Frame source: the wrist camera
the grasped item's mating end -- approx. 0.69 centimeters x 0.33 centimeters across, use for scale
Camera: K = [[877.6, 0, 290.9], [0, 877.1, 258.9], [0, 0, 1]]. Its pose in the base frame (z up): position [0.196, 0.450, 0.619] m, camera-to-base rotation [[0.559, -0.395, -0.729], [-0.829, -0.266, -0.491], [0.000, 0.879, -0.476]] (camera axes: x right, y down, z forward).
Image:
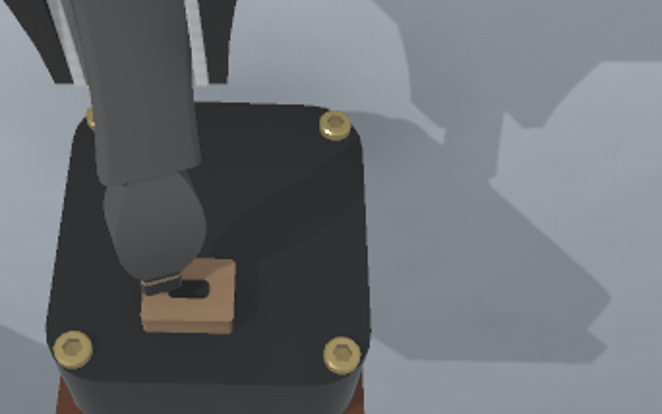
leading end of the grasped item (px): (161, 285)
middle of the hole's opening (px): (188, 288)
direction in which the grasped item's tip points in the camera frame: [-0.06, 0.60, 0.80]
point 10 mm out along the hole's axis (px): (185, 261)
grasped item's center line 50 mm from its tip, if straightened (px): (131, 100)
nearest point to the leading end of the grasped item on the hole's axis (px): (188, 282)
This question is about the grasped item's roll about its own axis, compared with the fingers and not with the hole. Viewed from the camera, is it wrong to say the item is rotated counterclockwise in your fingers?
No
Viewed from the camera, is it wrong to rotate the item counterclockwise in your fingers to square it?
Yes
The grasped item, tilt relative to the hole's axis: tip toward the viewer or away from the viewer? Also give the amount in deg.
toward, 8°
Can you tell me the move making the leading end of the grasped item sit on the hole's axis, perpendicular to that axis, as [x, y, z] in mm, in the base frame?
[2.3, -3.8, -0.7]
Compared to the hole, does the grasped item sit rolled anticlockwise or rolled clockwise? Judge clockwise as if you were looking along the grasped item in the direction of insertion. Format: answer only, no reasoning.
anticlockwise
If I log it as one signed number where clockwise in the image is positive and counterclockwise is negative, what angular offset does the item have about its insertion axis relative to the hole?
-21°
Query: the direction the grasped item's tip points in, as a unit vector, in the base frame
[-0.85, -0.50, 0.15]
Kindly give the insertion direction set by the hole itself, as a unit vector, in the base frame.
[-0.86, -0.51, 0.00]
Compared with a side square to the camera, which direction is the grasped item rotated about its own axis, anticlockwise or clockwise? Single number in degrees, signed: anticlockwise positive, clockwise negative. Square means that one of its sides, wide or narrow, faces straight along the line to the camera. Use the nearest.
11
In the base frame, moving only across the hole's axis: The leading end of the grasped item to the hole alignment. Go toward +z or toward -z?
-z
